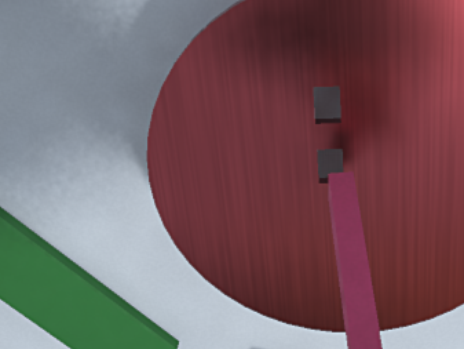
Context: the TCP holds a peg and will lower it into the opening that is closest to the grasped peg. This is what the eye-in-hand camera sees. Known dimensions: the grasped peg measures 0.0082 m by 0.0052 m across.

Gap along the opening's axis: 8.5 mm
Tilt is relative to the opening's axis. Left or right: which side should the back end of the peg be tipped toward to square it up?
Left
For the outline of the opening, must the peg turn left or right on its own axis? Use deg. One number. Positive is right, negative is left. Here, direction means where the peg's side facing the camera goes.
-2
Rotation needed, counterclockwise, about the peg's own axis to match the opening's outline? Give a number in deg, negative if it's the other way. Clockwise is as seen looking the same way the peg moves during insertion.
2
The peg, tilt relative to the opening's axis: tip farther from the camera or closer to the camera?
Closer
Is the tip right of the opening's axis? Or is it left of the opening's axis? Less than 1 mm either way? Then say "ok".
Right
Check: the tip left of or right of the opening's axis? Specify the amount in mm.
2.2 mm right
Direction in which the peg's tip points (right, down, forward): [-0.12, -0.68, 0.72]
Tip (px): (340, 185)
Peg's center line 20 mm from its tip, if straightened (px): (340, 242)
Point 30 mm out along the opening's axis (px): (328, 247)
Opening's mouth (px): (330, 166)
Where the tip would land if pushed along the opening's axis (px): (340, 165)
